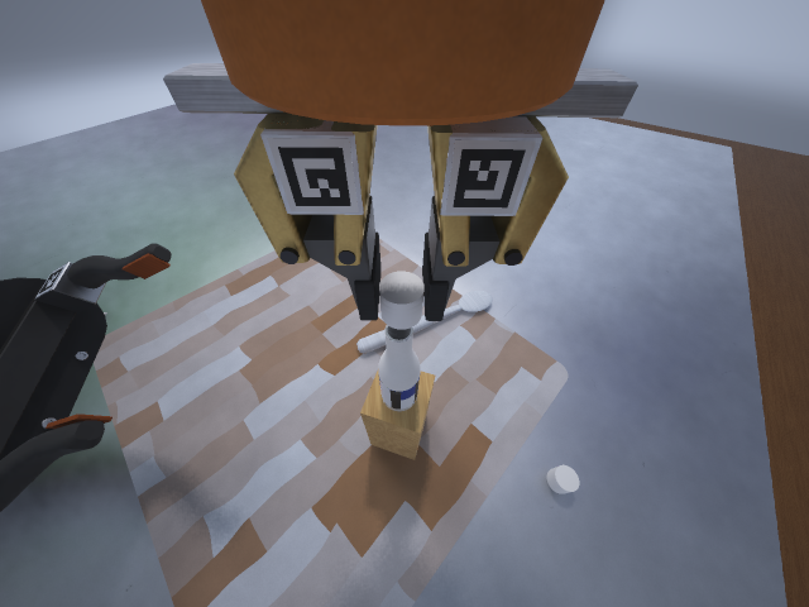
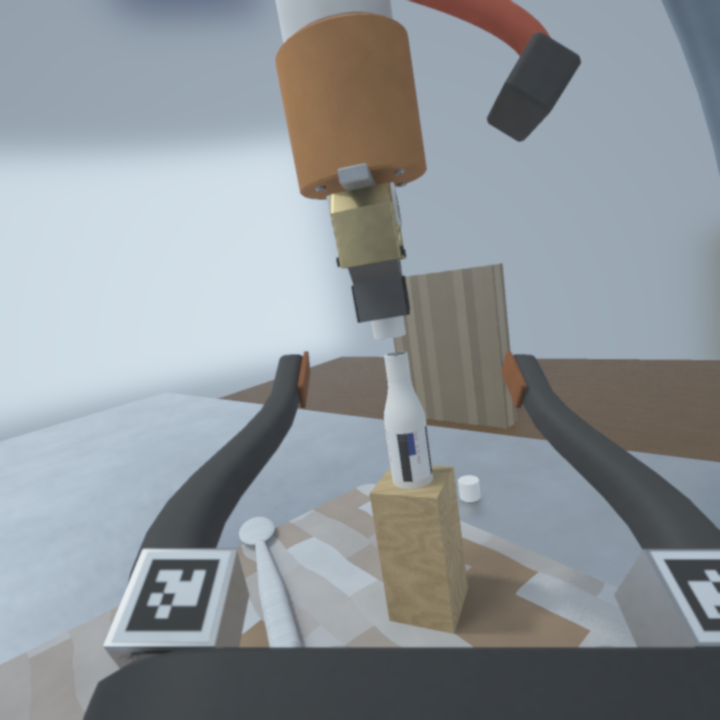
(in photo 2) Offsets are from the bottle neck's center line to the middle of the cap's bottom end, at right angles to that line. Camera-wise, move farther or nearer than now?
Nearer

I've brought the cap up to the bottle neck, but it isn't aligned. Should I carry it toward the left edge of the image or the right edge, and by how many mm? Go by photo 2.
The right edge, 2 mm

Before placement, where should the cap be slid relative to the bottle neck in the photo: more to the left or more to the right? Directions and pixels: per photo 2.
It should be slid more to the right.

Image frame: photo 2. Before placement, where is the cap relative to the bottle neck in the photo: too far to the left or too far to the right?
It's too far to the left.
